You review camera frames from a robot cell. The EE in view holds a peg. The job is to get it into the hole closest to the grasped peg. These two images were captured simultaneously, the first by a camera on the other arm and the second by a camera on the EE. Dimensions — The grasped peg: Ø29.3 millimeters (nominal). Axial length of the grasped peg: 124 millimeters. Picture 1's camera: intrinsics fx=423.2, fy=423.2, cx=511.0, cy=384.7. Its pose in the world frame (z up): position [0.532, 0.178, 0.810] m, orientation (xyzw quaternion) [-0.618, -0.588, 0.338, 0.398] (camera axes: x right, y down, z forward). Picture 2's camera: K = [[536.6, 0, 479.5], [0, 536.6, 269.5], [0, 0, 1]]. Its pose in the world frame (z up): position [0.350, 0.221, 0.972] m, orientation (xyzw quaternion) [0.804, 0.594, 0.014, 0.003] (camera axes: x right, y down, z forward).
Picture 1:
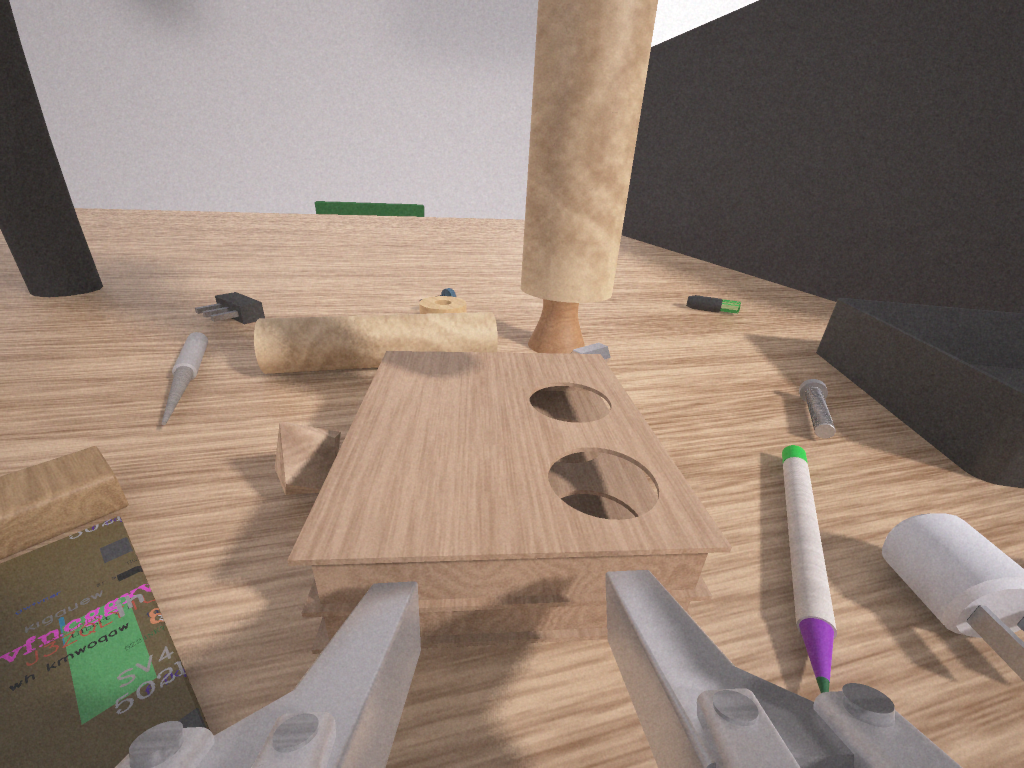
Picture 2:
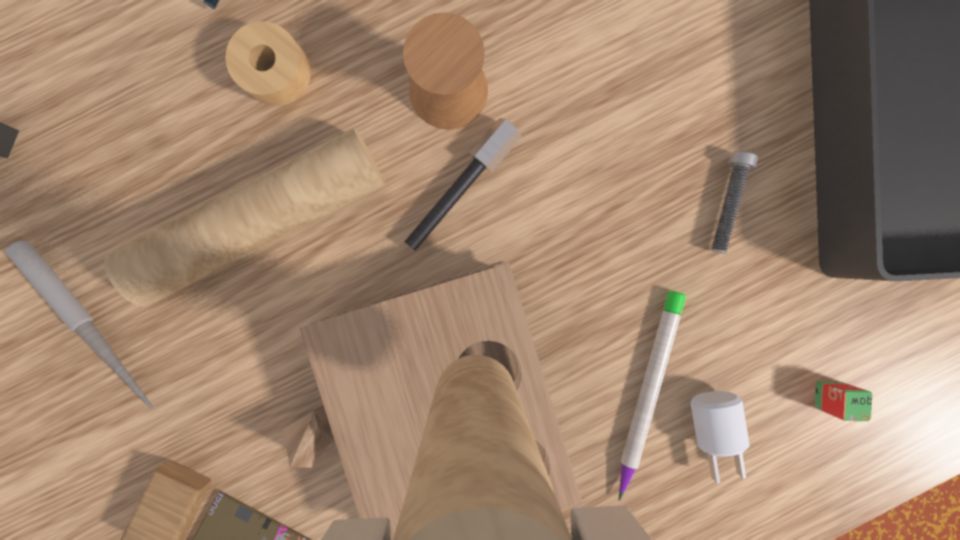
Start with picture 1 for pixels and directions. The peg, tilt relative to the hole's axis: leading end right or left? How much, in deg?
0°
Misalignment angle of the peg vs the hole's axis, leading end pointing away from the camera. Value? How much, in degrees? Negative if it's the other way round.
-1
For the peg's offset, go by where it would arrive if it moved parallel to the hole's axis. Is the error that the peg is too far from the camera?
Yes
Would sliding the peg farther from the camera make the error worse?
Yes
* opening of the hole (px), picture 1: [570, 400]
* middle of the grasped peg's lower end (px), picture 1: [565, 290]
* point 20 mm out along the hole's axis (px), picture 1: [576, 349]
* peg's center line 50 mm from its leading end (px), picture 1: [585, 107]
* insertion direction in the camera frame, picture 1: [-0.05, 0.89, 0.45]
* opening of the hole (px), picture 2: [487, 374]
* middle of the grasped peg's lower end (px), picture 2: [475, 394]
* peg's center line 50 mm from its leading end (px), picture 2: [477, 438]
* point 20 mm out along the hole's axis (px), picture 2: [489, 384]
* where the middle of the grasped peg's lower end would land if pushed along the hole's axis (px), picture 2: [474, 372]
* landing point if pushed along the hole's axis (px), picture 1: [554, 397]
